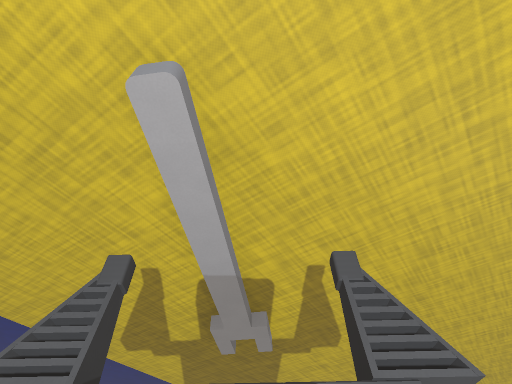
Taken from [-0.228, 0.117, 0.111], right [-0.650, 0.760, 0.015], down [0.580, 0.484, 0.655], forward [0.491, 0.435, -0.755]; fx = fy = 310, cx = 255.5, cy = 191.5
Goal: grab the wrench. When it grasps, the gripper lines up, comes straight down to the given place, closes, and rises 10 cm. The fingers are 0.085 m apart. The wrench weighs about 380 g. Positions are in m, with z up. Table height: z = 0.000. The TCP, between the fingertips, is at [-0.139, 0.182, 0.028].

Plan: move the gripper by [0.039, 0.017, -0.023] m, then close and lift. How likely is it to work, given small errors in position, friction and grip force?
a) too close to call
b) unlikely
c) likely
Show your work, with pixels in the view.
Open fingertips: [141, 271] and [289, 268]
Their height above the table: 0.005 m
Way in: clear.
The fingers overlap it by 0.005 m from their tips.
Width at the pads: 0.018 m
Once gripped, the pads press on it about 5° from head-on.
Weight: about 380 g
Center of mass: [222, 274], 0.004 m horizontally from the middle of where it's gripped
The pads can hold that.
Answer: c

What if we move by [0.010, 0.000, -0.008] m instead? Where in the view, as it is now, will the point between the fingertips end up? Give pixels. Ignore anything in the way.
[219, 255]

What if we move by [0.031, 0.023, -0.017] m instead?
[231, 275]

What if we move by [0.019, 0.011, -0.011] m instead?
[228, 266]

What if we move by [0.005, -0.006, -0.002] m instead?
[215, 254]

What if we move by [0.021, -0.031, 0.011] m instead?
[138, 274]
